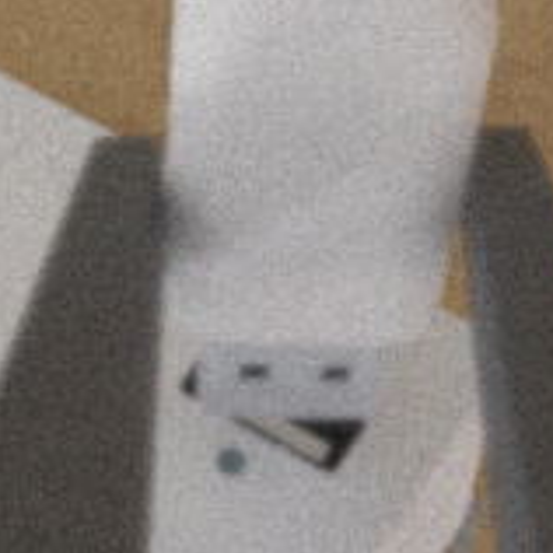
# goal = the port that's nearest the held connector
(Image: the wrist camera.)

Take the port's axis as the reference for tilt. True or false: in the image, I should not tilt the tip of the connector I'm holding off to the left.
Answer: True
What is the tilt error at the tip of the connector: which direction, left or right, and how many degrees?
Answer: Left, 2°
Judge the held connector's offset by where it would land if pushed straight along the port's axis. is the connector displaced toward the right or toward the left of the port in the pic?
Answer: toward the right
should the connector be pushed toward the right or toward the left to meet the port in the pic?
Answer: toward the left
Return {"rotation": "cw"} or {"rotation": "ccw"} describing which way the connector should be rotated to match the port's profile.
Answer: {"rotation": "cw"}
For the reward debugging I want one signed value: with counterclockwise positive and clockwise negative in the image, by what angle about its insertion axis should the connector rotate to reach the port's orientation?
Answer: -32°
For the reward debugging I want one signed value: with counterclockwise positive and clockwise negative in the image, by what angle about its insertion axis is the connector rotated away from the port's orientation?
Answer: 32°
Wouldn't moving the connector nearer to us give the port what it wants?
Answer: No
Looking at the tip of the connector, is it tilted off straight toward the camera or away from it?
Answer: Toward
